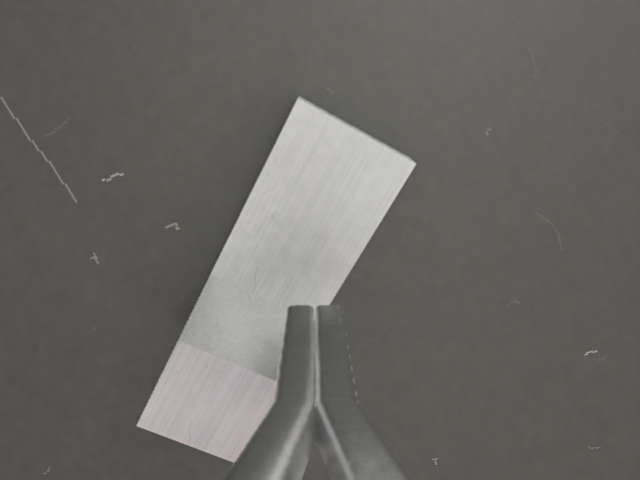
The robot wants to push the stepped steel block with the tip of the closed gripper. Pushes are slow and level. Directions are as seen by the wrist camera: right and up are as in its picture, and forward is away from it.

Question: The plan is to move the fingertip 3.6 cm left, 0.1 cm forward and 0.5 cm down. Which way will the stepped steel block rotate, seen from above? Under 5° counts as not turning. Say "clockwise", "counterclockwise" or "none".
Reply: counterclockwise

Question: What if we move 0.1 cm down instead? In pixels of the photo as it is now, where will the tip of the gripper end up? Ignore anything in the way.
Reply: [314, 333]

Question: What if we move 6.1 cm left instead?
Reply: [98, 328]
